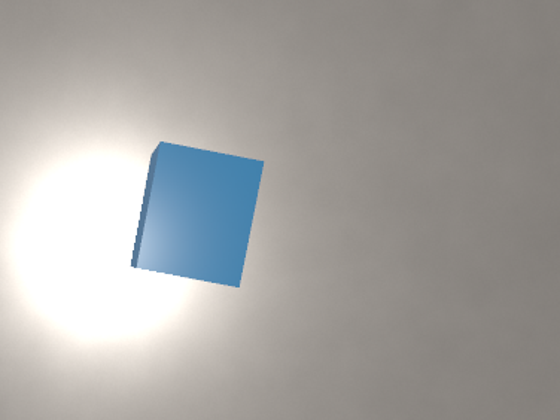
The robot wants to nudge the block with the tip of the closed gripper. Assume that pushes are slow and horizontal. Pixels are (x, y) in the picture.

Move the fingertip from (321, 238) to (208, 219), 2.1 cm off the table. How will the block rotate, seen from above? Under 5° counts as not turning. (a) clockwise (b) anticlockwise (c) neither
c
